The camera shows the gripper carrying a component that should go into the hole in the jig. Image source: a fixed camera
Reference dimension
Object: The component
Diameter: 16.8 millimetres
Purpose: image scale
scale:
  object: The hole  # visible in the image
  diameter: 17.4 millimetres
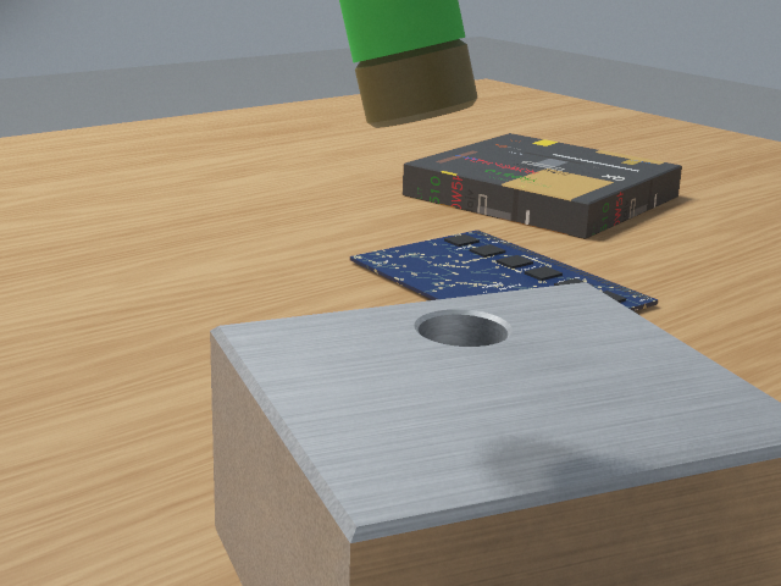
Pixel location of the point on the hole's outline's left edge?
(418, 324)

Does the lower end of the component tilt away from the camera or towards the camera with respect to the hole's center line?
Towards

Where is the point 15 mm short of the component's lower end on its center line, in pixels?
(401, 14)

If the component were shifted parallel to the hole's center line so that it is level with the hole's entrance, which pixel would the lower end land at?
(411, 408)

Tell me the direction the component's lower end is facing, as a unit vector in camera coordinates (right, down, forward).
[0.22, 0.95, 0.21]

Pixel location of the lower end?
(423, 116)

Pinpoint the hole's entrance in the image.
(463, 327)

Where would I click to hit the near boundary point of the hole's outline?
(463, 344)

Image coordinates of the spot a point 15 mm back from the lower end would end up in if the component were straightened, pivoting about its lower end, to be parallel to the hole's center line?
(428, 12)

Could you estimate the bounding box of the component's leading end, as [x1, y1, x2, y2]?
[374, 105, 472, 128]

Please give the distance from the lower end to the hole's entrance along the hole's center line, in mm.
48 mm

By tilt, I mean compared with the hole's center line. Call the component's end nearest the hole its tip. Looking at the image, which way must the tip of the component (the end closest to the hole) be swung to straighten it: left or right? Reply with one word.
left

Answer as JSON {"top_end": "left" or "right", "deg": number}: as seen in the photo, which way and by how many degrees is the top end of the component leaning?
{"top_end": "left", "deg": 15}

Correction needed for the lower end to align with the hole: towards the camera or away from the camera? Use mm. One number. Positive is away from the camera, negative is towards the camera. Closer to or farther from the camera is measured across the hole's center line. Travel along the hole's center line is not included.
36

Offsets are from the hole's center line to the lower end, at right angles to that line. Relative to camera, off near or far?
Near
